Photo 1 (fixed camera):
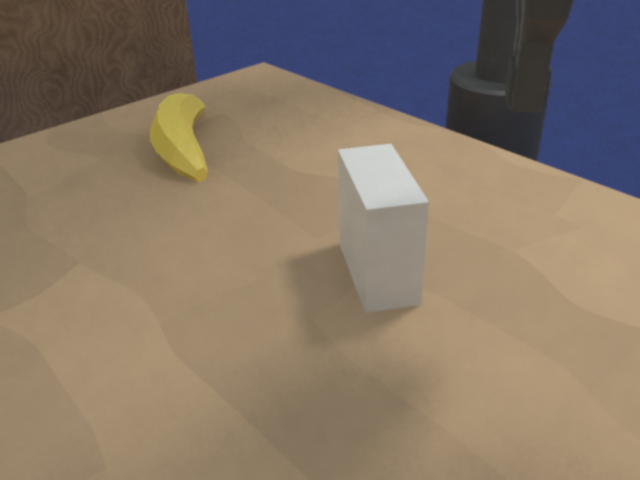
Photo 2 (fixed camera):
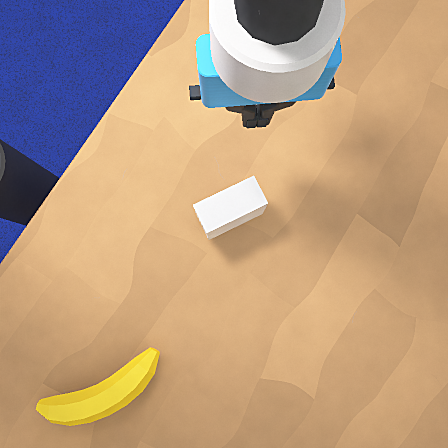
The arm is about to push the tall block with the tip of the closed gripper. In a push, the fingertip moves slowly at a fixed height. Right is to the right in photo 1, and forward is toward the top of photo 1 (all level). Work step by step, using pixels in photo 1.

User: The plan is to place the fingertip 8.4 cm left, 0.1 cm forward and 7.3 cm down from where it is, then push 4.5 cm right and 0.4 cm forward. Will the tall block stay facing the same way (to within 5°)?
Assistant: Center of mass: (378, 225)
Path: (331, 245) to (421, 238)
Looking along the push, its line passes 3.5 cm right of the center of mass.
Pushing on the right turns it counterclockwise.
Answer: No
